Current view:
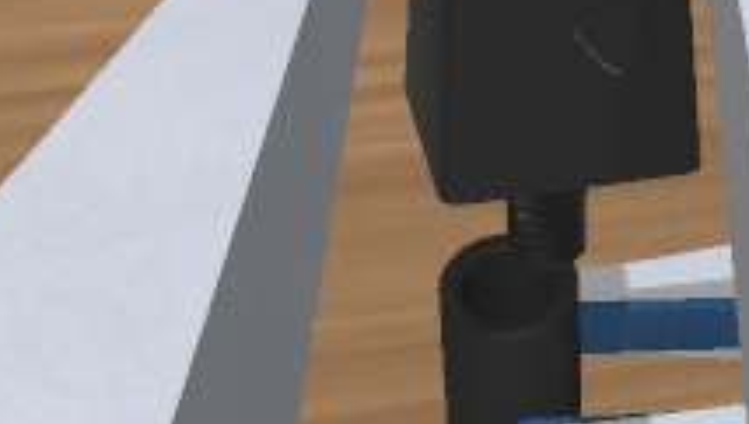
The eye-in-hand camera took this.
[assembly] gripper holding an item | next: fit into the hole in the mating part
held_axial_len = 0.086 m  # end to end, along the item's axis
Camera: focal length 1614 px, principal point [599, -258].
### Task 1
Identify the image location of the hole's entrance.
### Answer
[509, 284]
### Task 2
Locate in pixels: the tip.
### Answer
[546, 246]
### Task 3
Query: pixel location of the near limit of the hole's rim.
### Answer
[509, 322]
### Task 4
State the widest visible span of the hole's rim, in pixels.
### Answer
98 px
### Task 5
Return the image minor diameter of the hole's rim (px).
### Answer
74 px
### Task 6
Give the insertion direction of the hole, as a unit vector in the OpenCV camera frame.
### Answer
[0.00, 0.89, 0.46]
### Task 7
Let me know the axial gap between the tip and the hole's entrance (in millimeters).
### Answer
2.8 mm
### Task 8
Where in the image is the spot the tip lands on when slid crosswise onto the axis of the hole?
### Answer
[508, 263]
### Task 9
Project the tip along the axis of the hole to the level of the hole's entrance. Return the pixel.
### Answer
[547, 268]
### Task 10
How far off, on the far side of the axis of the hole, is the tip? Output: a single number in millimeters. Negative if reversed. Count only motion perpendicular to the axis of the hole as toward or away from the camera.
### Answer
1.9
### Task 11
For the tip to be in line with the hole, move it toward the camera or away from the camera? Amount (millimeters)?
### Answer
toward, 1.9 mm
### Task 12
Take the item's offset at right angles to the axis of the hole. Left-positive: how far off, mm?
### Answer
-3.8 mm
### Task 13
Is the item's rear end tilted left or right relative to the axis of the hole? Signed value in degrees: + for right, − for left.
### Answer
1
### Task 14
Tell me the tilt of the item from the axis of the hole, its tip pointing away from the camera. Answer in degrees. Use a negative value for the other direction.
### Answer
-12
